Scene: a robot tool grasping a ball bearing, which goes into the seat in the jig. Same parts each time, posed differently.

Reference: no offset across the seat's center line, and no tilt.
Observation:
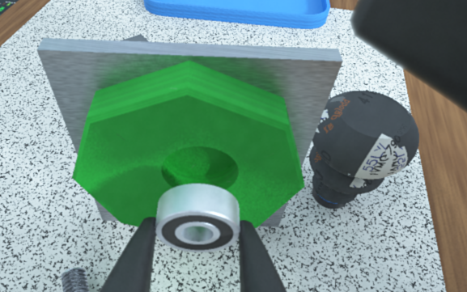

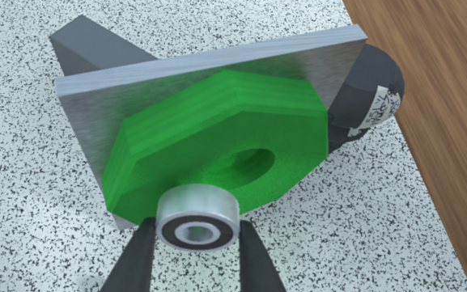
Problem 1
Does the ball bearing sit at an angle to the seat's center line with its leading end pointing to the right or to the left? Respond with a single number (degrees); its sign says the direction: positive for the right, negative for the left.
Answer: 16
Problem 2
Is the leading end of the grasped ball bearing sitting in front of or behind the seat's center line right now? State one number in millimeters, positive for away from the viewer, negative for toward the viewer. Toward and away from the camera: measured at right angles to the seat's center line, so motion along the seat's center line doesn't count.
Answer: -5
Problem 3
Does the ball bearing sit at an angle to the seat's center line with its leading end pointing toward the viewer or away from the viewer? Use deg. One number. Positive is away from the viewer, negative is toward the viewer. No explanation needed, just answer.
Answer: 14
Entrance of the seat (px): (238, 171)
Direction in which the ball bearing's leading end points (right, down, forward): [0.03, -0.78, 0.62]
